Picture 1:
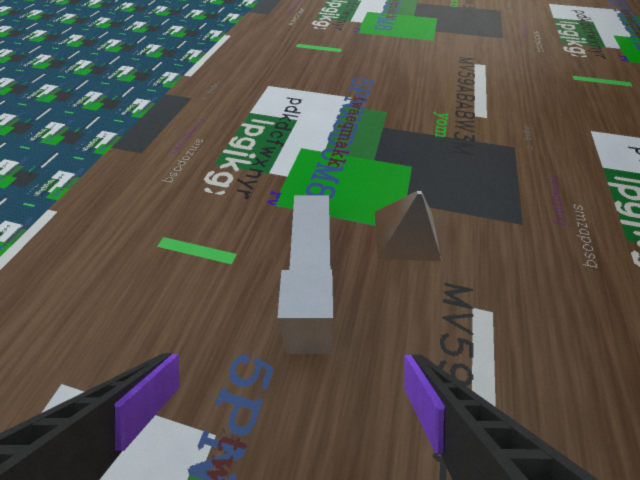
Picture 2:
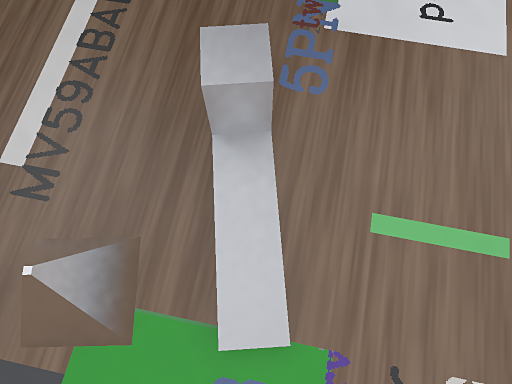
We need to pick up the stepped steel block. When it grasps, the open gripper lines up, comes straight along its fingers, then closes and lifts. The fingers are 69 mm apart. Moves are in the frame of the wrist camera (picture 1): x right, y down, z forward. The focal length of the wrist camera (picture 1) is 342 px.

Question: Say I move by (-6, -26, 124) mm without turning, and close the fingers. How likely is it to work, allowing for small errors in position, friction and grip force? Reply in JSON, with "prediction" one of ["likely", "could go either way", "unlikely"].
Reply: {"prediction": "could go either way"}
